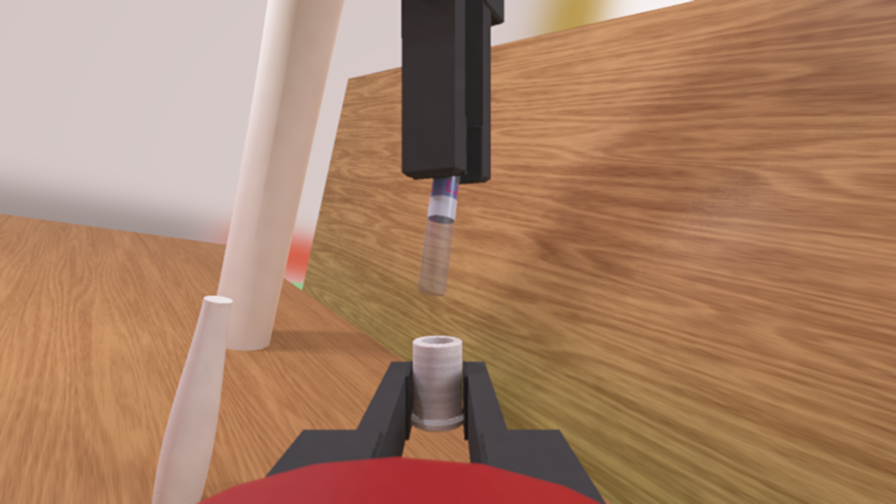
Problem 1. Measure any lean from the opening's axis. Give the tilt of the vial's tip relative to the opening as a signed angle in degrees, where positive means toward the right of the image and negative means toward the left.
-7°
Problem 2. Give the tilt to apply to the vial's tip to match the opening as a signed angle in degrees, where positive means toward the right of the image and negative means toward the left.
+7°
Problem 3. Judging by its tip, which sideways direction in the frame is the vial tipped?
Left
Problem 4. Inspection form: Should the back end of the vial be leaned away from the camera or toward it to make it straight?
The back end should be leaned 14° toward the camera.
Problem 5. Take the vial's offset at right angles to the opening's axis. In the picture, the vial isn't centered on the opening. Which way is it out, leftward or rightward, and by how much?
Leftward, 2 mm
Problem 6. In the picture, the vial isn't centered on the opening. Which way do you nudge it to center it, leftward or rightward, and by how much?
Rightward, 2 mm
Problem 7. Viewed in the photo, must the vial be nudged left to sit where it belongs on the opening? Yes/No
No
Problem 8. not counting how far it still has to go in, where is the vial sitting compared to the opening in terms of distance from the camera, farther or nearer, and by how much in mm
nearer, 6 mm
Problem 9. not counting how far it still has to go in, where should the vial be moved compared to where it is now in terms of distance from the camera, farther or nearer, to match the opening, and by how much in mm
farther, 6 mm
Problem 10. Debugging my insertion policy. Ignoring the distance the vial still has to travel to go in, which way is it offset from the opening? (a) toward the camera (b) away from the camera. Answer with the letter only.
a
